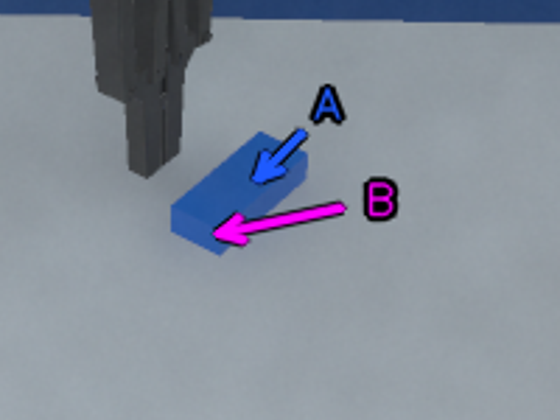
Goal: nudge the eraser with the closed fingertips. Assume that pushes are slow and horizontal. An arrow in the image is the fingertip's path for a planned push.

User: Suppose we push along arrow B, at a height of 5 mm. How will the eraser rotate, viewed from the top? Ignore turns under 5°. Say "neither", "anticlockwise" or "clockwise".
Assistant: clockwise

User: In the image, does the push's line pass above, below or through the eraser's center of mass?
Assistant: Below it

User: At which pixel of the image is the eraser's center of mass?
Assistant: (240, 192)

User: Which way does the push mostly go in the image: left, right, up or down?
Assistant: left
